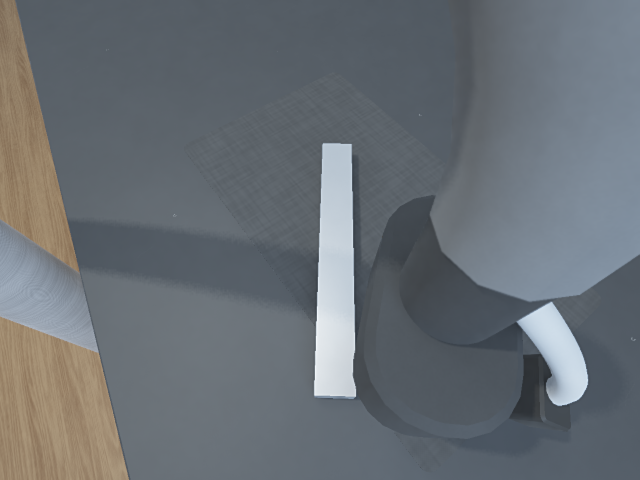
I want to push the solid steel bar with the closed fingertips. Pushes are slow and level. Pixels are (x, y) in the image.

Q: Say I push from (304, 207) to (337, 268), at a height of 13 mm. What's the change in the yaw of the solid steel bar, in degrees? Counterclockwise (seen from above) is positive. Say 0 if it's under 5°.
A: 0
